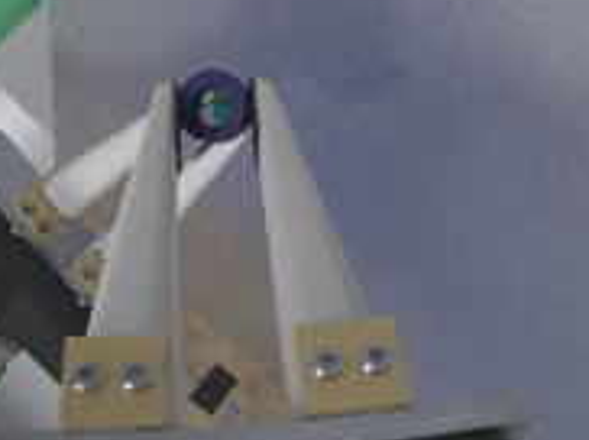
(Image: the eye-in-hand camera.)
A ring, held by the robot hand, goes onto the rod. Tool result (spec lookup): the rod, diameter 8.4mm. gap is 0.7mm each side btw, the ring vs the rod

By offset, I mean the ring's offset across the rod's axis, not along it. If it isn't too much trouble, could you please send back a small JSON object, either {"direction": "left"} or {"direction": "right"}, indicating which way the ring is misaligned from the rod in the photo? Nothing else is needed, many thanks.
{"direction": "left"}
